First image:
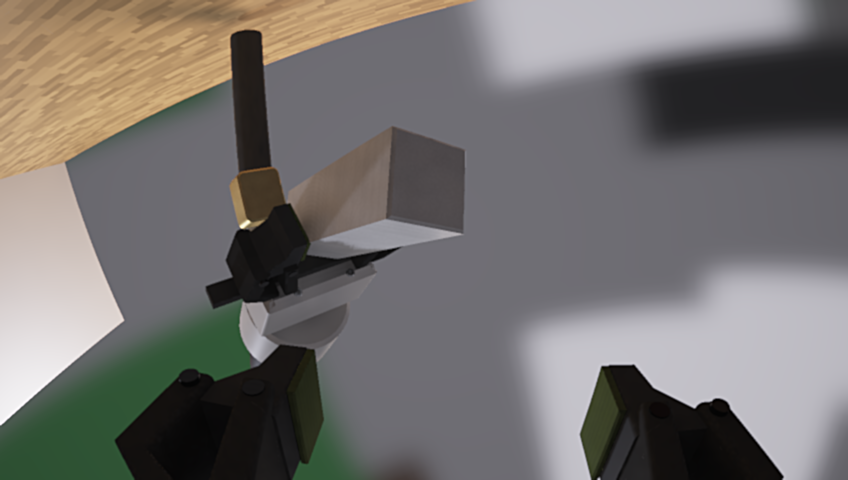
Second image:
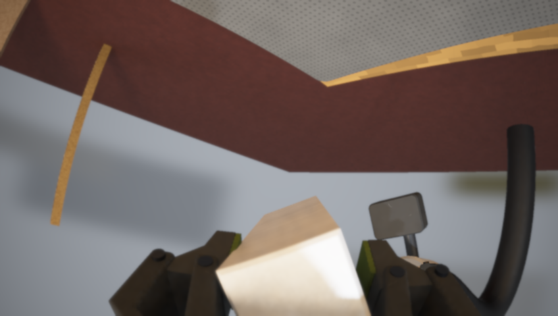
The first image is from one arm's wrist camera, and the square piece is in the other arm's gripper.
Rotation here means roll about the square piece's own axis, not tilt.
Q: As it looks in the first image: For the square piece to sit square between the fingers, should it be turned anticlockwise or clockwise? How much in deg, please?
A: 24 deg anticlockwise
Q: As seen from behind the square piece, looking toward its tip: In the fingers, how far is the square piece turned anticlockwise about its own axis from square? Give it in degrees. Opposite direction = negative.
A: 24
